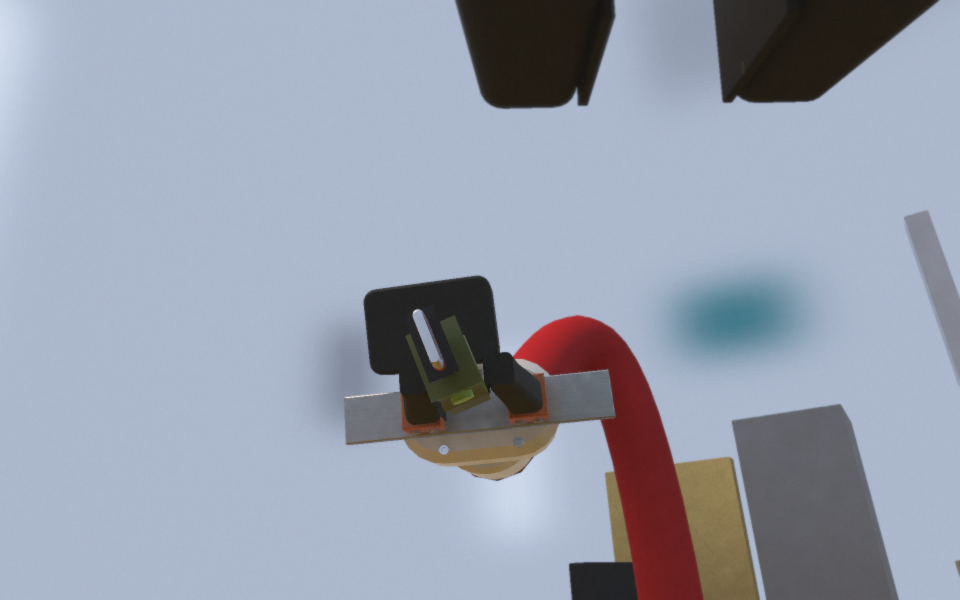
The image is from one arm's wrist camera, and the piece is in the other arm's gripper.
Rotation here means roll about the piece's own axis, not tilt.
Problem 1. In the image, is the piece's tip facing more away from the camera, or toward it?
Toward
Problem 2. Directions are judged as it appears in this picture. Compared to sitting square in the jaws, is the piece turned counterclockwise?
Yes
